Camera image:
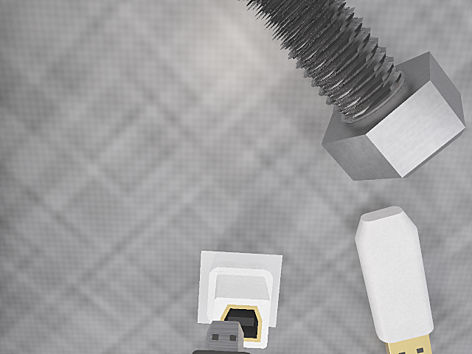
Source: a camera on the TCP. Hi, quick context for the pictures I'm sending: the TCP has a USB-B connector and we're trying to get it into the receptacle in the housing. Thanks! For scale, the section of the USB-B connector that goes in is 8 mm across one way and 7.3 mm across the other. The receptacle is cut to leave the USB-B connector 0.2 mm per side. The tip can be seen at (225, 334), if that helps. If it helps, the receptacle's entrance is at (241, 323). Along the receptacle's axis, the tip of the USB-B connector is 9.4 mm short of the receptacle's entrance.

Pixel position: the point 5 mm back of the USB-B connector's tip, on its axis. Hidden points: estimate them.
(224, 350)
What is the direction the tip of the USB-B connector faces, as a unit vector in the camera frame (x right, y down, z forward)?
[0.03, -0.24, 0.97]
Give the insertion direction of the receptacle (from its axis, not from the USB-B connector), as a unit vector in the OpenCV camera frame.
[-0.02, -0.18, 0.98]
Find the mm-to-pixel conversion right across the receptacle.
4.1
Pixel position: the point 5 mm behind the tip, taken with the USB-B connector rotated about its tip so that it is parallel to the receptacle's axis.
(225, 349)
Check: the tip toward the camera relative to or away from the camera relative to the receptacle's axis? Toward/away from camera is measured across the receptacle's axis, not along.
Toward
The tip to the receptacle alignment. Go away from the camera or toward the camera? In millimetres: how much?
Away, 3 mm
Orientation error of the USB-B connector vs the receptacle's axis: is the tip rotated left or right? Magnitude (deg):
Right, 3 degrees
